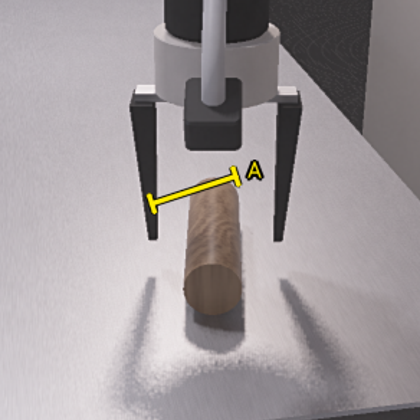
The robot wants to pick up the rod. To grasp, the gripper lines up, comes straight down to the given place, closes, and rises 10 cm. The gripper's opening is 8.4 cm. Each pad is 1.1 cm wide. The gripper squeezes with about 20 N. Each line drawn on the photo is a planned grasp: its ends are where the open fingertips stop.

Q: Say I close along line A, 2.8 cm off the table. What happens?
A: It slips out as the fingers close.
